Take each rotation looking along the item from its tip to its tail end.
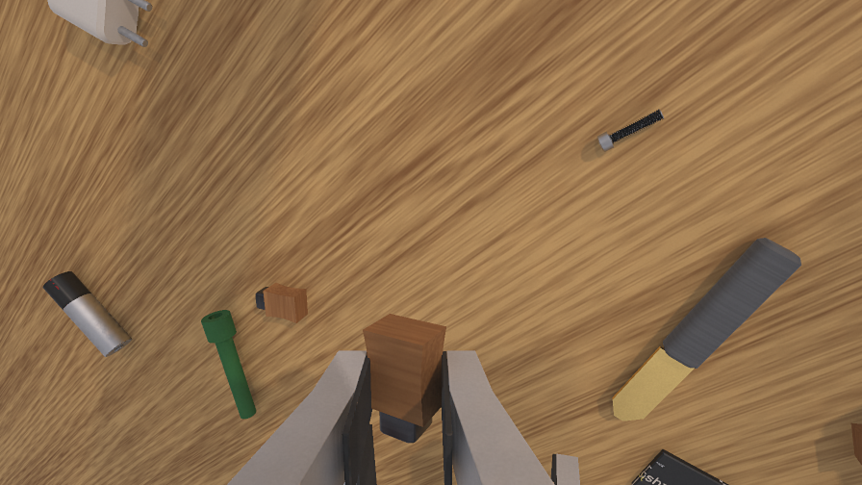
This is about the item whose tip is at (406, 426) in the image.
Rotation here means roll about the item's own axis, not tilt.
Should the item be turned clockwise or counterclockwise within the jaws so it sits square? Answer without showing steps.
Clockwise
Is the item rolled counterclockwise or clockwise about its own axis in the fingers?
Counterclockwise
